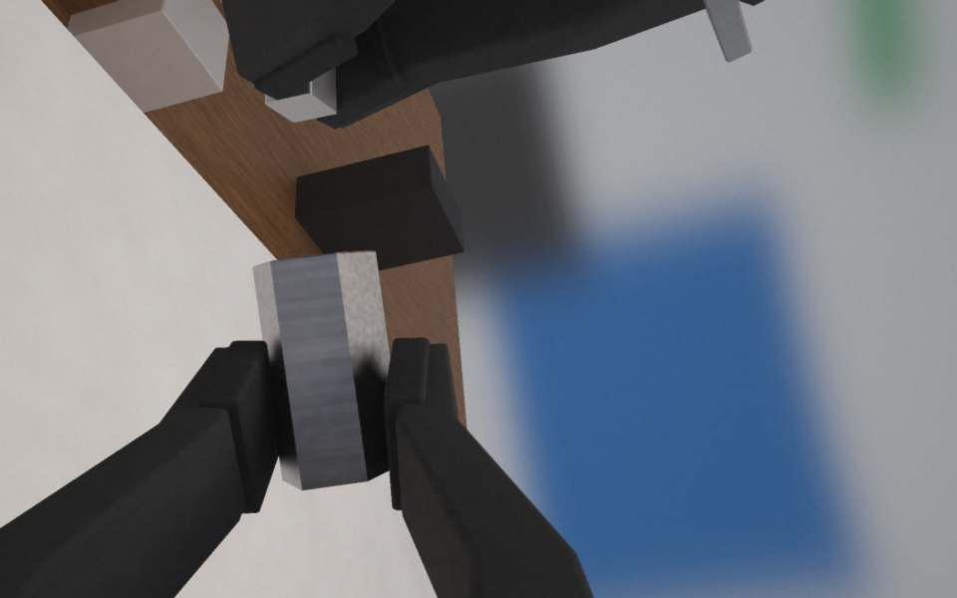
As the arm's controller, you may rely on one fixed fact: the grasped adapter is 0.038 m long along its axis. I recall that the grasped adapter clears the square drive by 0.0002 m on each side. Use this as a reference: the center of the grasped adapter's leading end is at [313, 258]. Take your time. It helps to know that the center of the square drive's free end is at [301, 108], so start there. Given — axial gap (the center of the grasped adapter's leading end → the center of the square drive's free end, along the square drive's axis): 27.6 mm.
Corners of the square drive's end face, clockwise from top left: [263, 103], [310, 92], [338, 113], [293, 122]
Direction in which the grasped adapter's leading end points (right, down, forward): [-0.13, -0.99, -0.02]
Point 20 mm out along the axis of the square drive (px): [303, 215]
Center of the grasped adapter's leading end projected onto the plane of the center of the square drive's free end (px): [311, 110]
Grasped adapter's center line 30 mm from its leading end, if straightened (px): [316, 430]
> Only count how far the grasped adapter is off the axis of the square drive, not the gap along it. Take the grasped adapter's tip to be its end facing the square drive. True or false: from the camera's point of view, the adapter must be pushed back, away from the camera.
False
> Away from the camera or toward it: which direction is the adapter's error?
Away from the camera.
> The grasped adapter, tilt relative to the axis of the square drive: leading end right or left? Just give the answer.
Left
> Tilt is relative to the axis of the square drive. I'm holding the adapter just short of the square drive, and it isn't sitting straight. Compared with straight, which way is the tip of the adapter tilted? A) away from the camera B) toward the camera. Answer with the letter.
B
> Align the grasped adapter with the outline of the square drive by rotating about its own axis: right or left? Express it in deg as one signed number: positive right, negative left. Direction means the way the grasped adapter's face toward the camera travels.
-20
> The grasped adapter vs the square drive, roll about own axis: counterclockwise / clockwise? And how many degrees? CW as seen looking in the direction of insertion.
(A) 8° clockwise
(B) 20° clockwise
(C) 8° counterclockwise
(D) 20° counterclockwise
B
